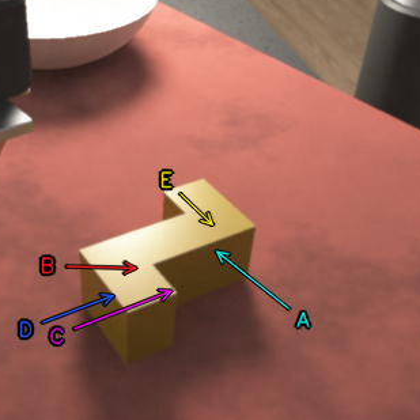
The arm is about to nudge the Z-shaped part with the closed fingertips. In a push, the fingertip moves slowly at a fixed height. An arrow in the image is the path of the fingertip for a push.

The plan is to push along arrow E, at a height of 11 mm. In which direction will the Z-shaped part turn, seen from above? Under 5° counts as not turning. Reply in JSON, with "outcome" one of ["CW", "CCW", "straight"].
{"outcome": "CW"}
